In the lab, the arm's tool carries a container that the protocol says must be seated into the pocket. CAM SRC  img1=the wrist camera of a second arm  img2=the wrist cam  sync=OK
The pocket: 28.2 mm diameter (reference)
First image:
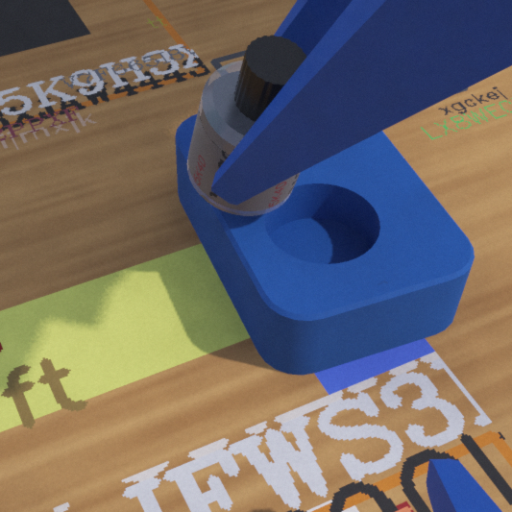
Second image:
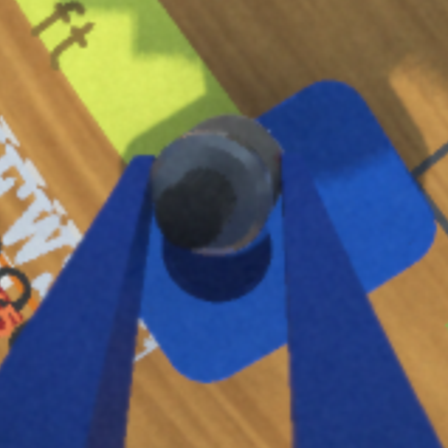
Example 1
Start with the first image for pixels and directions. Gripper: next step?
Swing the container's rear end 11.1° left and 11.6° away from the camera, pivoting on its leading end. Shift the container 21 mm right and 7 mm towards the camera. Then slide it straight in.
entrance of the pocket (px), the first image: (322, 222)
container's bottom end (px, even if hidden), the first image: (239, 174)
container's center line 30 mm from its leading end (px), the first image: (267, 89)
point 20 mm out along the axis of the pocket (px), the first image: (330, 157)
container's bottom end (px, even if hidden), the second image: (233, 166)
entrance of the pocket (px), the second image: (216, 249)
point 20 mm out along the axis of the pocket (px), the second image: (210, 263)
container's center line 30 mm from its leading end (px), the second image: (200, 203)
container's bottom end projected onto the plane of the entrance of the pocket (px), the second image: (234, 165)
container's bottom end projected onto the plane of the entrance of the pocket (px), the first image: (239, 197)
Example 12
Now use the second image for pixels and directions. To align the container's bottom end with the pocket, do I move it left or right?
left
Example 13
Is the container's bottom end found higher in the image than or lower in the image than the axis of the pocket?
higher
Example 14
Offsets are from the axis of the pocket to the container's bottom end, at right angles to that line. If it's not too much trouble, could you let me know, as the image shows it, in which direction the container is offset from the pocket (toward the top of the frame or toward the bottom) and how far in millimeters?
Toward the top of the frame, 21 mm
